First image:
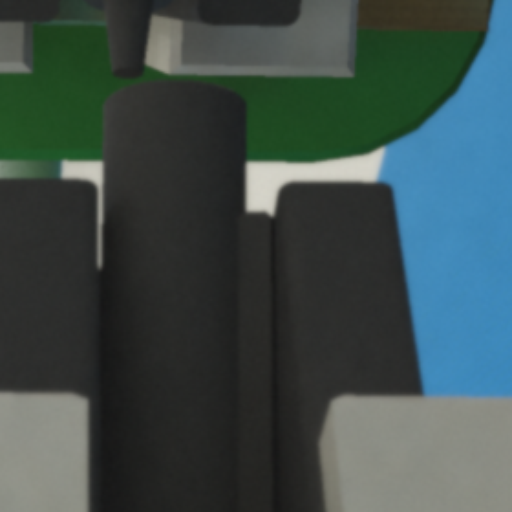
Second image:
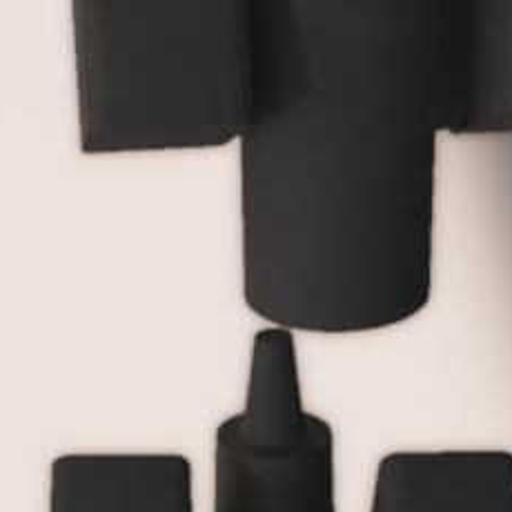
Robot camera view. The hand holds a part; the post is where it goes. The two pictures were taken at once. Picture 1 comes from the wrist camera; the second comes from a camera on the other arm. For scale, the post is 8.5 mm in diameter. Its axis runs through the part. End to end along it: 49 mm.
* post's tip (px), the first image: [127, 73]
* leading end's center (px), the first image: [175, 103]
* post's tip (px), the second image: [273, 335]
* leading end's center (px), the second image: [336, 298]
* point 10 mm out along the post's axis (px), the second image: [273, 178]
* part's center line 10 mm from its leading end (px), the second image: [337, 137]
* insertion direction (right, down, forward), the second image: [0.03, 0.84, 0.54]
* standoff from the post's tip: 2.4 mm
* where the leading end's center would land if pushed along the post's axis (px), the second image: [335, 333]
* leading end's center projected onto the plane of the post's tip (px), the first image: [175, 76]
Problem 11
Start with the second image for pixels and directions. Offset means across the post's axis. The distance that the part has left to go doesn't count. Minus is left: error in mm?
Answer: 3.9 mm
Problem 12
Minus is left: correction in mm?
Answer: -3.9 mm
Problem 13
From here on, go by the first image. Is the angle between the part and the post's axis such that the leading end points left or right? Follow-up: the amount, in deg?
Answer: 1° right
